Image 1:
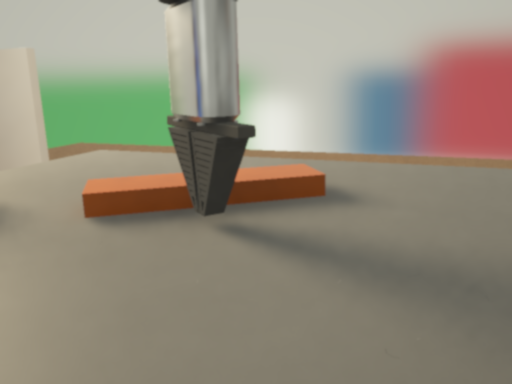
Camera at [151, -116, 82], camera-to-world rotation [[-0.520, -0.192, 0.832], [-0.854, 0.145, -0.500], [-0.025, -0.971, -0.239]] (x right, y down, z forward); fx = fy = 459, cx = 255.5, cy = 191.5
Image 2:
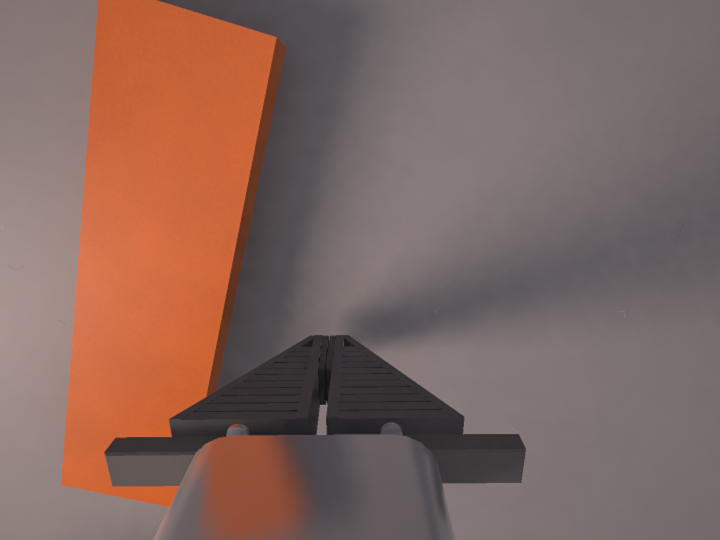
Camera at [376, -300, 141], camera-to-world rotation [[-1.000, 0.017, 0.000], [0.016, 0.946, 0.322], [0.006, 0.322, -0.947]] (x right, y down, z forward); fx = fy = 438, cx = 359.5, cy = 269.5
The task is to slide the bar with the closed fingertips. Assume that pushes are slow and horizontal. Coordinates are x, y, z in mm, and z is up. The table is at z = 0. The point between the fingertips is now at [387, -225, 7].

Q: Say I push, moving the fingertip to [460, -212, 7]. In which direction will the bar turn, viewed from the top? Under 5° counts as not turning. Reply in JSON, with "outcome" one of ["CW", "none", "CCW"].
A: {"outcome": "CW"}
